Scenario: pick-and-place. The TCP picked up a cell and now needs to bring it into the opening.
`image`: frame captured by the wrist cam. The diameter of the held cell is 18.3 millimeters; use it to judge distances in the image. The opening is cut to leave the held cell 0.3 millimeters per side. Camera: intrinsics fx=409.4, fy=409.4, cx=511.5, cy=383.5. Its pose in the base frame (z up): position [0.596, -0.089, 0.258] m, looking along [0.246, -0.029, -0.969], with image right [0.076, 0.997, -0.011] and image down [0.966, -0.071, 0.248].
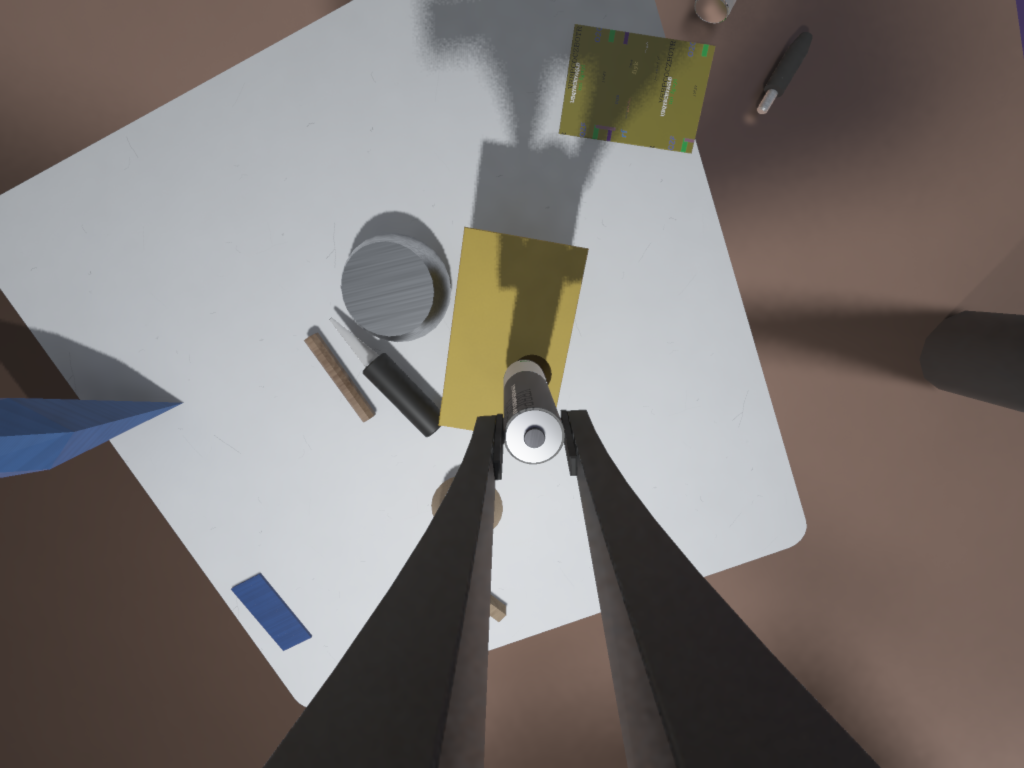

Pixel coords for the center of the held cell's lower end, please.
[523, 379]
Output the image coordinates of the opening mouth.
[531, 374]
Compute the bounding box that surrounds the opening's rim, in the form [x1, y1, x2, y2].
[511, 354, 551, 393]
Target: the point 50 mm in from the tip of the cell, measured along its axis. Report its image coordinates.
[531, 419]
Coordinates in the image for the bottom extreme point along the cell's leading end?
[523, 399]
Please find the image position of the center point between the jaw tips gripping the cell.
[531, 419]
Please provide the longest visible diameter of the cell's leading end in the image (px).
41 px
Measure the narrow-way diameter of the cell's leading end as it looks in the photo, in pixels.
39 px
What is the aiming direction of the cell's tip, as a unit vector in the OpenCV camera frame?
[-0.02, -0.27, 0.96]
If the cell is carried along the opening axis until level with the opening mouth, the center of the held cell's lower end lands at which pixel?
[523, 375]
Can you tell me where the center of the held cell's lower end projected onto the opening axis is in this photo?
[532, 379]
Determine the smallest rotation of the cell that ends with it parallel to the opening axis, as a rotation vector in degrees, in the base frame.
[2, -1, 0]
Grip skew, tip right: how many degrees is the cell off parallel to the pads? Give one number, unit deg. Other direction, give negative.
-2
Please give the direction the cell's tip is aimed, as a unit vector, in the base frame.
[-0.02, -0.03, -1.00]
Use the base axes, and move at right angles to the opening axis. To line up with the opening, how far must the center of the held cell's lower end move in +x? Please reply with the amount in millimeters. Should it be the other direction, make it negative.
-0.1
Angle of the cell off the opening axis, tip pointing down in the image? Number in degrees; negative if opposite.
-1
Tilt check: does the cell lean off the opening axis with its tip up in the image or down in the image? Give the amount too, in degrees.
up, 1 degree
